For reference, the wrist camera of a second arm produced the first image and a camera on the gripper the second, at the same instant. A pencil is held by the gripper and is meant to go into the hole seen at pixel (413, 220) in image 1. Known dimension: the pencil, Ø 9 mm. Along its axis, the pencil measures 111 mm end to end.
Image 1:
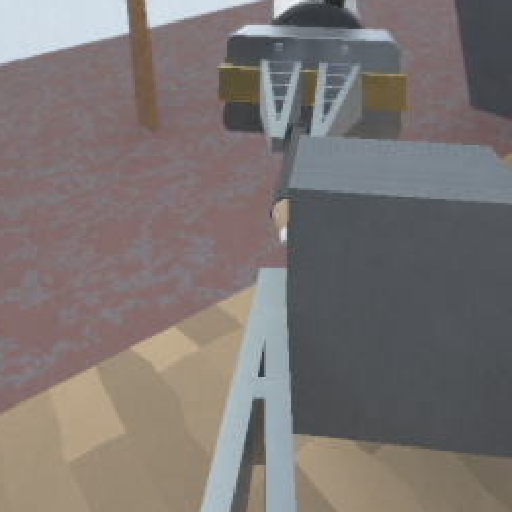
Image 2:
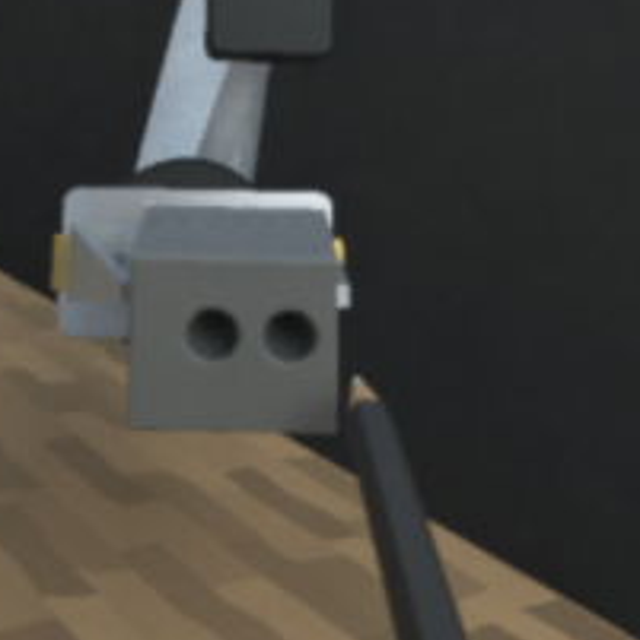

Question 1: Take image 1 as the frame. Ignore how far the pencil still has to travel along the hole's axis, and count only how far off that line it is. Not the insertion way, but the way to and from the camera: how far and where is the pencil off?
6 mm too far from the camera
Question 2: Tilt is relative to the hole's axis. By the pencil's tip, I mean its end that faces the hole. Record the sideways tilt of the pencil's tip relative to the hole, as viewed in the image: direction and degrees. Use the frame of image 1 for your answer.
Right, 2°
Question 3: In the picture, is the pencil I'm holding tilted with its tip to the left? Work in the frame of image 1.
No
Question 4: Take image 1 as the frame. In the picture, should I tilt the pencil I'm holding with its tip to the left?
Yes
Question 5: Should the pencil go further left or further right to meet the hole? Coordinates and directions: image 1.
right
